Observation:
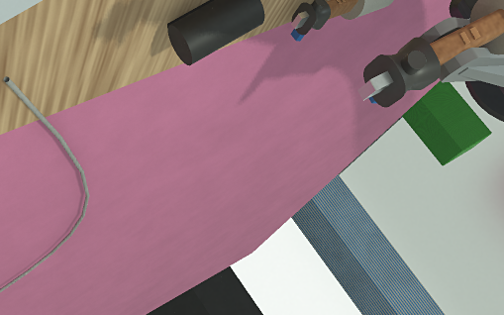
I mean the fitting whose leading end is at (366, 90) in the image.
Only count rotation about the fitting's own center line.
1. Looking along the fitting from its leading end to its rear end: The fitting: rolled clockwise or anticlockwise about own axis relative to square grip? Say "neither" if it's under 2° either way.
Clockwise

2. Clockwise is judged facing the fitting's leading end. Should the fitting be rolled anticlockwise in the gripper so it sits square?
Yes

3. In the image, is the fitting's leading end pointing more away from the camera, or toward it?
Toward

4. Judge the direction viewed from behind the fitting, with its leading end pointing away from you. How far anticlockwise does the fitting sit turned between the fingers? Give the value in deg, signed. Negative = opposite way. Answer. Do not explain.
5

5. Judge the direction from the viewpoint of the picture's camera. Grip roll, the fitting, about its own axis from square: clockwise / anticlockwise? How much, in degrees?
Clockwise, 5°
